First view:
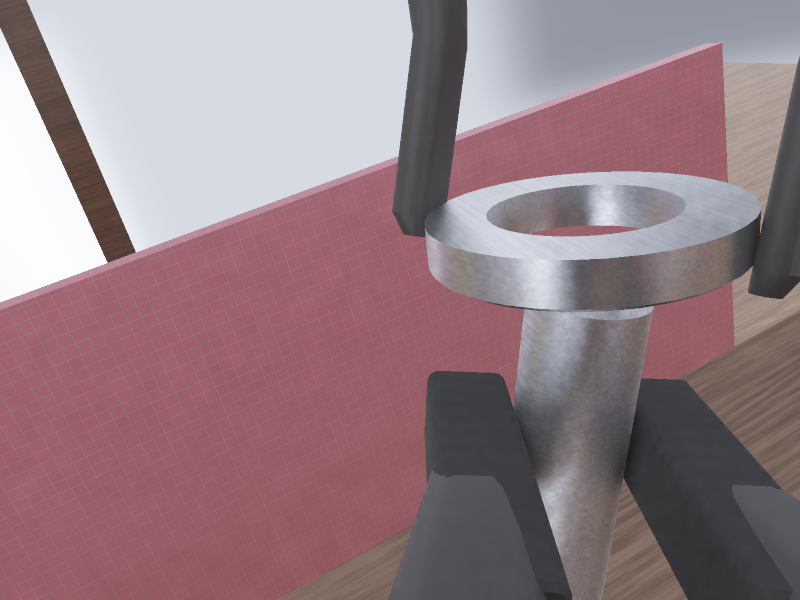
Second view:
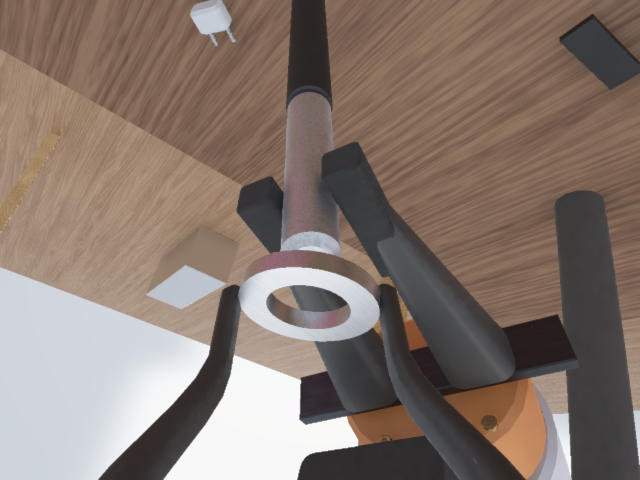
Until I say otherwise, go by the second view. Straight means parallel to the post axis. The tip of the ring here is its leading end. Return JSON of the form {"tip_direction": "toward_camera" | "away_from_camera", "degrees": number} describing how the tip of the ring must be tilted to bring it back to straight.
{"tip_direction": "away_from_camera", "degrees": 5}

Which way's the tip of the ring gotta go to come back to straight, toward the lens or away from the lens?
Away

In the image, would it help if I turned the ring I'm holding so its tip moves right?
No

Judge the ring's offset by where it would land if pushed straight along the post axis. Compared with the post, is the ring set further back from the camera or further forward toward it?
Further back

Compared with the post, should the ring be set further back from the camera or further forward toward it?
Further forward
